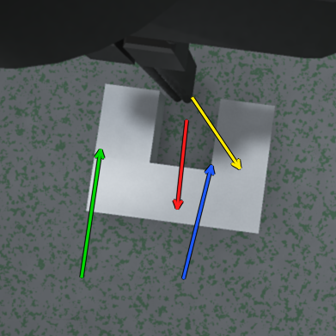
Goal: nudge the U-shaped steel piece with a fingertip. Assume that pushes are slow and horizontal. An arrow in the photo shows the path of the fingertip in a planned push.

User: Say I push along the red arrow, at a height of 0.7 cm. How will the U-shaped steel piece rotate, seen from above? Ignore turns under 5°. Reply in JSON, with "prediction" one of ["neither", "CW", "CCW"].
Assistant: {"prediction": "neither"}
